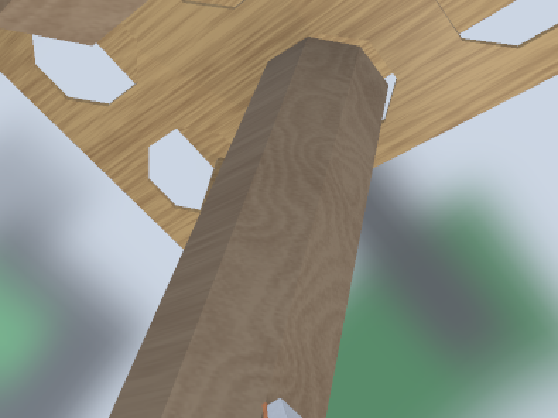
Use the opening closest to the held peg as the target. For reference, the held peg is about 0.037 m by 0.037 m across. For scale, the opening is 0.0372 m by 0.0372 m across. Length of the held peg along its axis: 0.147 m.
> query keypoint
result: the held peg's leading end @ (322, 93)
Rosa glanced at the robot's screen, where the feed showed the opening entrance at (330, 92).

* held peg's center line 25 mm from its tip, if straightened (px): (317, 137)
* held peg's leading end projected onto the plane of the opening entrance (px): (323, 90)
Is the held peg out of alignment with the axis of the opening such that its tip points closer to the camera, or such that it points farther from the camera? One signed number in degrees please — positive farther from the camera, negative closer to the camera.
-4
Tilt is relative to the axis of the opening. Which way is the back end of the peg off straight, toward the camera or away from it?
Away from the camera, by 4°.
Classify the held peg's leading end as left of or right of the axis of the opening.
left
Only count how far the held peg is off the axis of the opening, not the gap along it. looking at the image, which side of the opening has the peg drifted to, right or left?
left
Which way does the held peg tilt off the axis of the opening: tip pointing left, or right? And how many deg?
6 degrees right
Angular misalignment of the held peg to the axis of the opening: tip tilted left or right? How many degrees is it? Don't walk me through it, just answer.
6 degrees right
